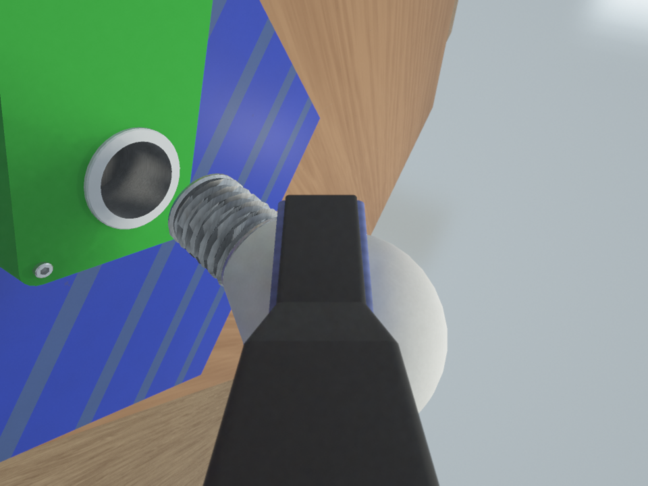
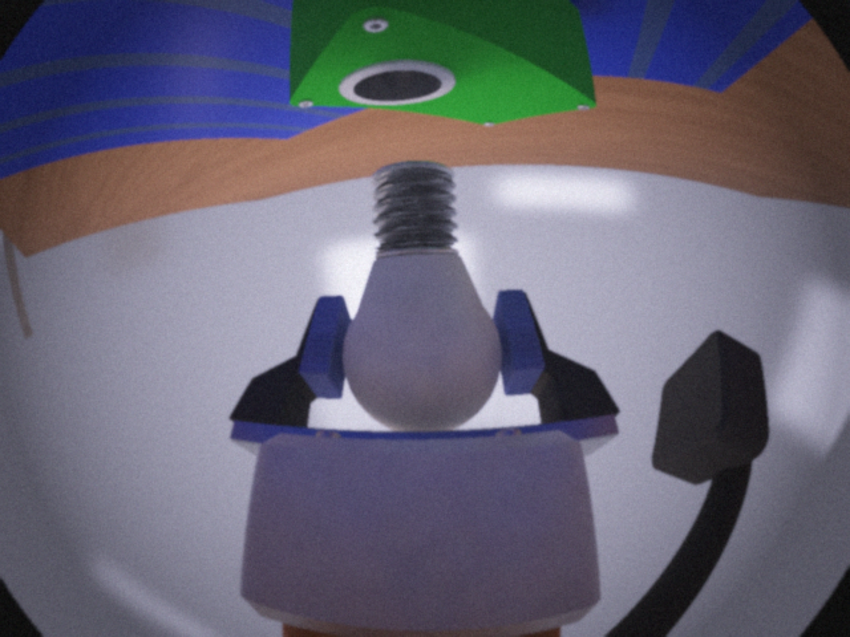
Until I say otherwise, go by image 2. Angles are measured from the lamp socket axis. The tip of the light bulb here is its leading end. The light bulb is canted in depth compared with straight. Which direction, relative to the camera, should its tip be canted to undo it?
Toward the camera
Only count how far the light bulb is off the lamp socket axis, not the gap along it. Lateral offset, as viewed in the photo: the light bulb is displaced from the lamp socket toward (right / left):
Right
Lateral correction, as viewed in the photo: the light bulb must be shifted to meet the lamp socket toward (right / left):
Left
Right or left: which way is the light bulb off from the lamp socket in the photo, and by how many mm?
Right, 2.9 mm
